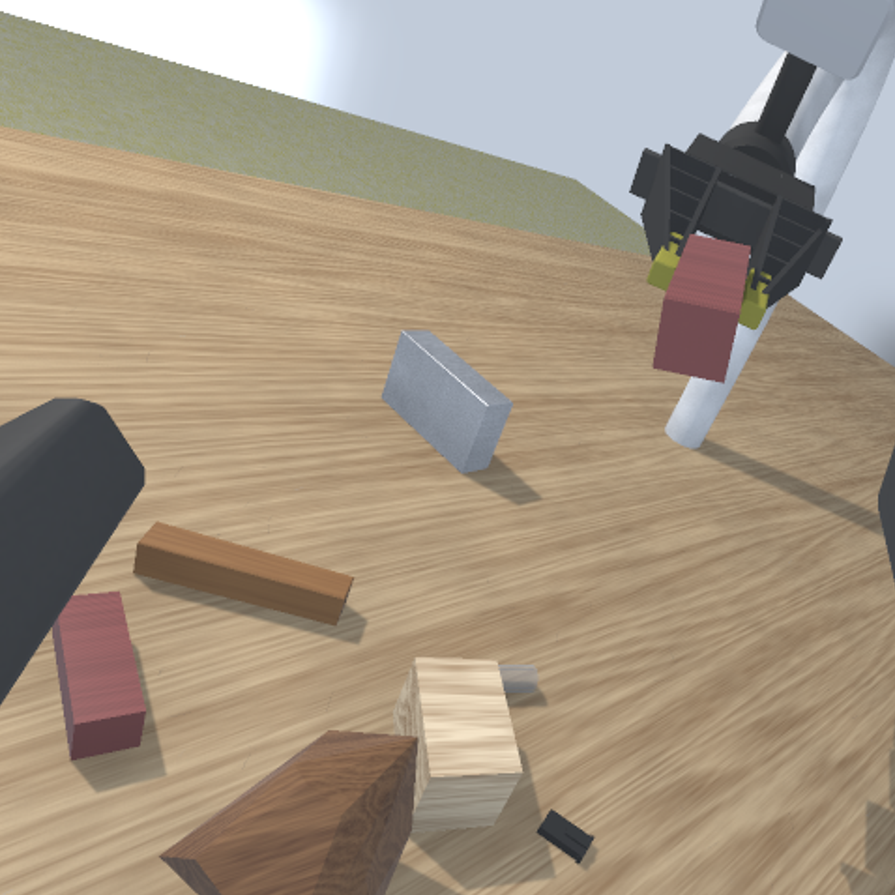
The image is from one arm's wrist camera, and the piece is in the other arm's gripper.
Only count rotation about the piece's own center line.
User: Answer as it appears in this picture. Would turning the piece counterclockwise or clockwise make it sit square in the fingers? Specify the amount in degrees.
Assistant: clockwise, 11.9°
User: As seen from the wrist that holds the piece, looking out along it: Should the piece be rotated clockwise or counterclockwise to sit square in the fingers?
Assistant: counterclockwise
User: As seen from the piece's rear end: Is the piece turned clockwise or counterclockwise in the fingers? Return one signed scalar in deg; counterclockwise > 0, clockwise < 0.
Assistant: -11.9
